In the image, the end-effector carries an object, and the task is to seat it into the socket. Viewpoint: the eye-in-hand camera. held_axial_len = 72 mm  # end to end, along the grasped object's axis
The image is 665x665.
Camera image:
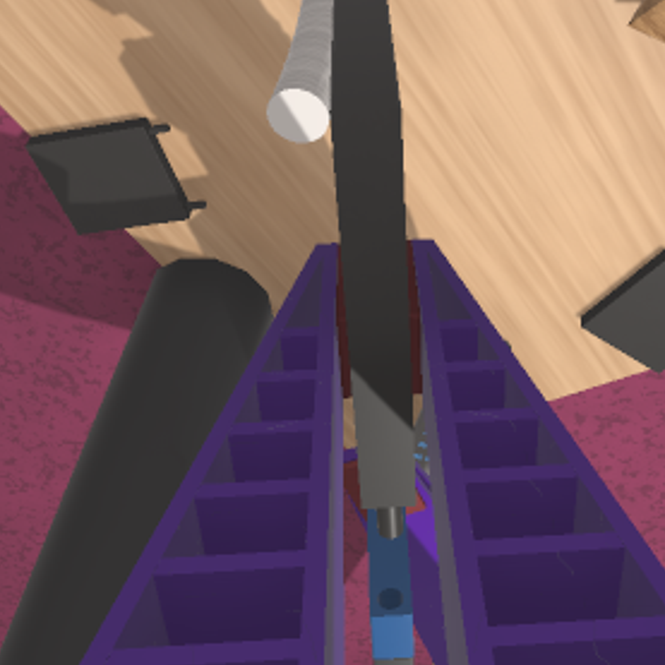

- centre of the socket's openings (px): [385, 501]
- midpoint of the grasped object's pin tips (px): [385, 437]
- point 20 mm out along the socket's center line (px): [381, 418]
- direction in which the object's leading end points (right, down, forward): [0.03, 0.83, 0.55]
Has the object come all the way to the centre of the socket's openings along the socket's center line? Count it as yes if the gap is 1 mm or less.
no
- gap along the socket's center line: 0.0159 m
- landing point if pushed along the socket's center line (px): [388, 502]
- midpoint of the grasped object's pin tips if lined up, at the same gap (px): [382, 436]
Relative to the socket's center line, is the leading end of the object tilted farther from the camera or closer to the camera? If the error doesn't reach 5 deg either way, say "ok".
ok
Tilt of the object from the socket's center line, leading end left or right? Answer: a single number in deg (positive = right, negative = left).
0
